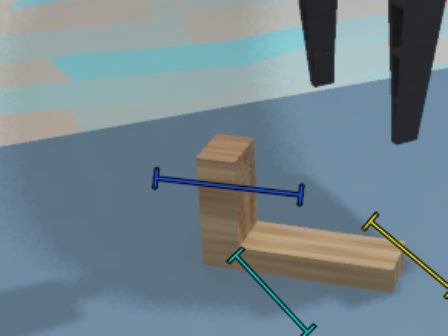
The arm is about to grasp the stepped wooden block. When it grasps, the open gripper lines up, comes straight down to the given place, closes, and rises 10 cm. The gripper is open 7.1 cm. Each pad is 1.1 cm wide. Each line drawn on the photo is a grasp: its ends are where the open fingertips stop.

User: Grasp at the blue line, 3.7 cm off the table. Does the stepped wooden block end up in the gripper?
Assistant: Yes.
